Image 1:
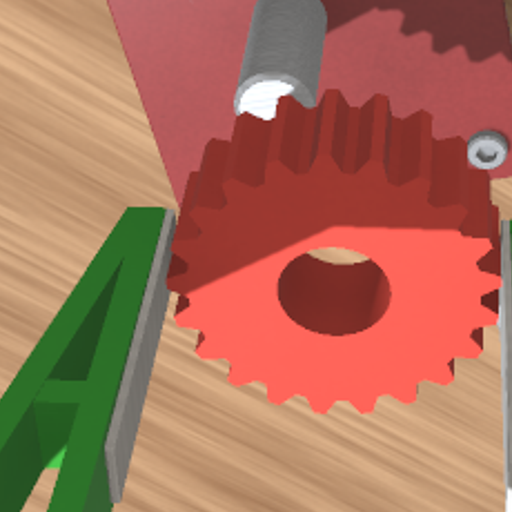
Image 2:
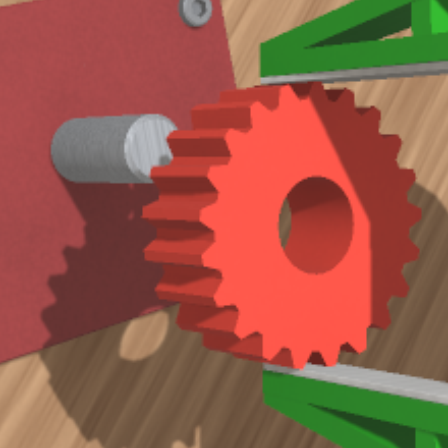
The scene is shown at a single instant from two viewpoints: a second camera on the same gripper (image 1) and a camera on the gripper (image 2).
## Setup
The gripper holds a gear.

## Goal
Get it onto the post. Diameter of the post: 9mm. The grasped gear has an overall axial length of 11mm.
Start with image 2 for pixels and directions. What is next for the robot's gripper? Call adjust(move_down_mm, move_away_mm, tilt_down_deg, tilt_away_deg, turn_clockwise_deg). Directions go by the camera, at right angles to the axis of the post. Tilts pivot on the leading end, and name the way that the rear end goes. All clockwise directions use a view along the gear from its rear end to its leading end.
adjust(-8.7, -0.7, 0, -1, 0)
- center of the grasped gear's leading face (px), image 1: (341, 221)
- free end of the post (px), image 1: (273, 109)
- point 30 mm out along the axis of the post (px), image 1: (242, 287)
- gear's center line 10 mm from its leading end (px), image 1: (334, 286)
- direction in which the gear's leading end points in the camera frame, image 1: [0.02, -0.56, 0.83]
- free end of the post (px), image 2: (156, 148)
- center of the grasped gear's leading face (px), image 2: (255, 222)
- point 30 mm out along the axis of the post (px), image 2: (306, 145)
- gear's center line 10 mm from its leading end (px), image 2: (311, 224)
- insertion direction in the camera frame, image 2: [-0.53, 0.00, 0.85]
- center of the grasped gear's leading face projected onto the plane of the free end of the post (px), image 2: (160, 216)
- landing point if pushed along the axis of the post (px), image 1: (352, 109)
